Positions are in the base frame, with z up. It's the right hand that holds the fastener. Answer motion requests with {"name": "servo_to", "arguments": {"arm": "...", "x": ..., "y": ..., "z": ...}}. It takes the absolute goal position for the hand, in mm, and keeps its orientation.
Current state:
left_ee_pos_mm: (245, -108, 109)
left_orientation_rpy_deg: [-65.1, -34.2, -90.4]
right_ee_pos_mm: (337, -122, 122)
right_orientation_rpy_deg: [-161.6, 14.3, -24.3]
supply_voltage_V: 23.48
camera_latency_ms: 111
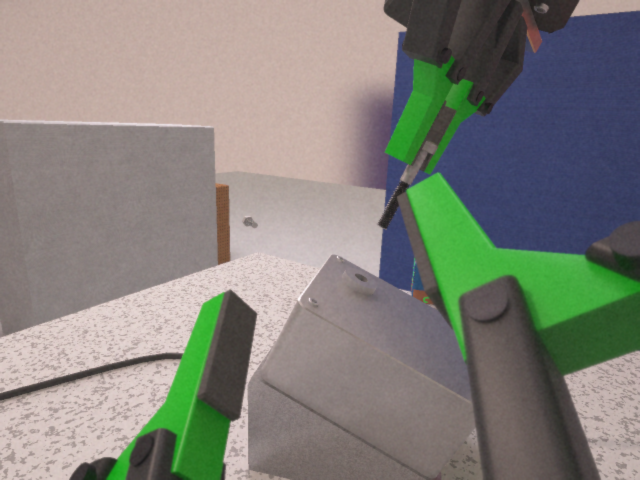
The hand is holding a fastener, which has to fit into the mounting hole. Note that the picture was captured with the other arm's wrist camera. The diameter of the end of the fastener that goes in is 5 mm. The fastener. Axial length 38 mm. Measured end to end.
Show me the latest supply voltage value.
23.48 V

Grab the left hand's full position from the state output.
(245, -108, 109)
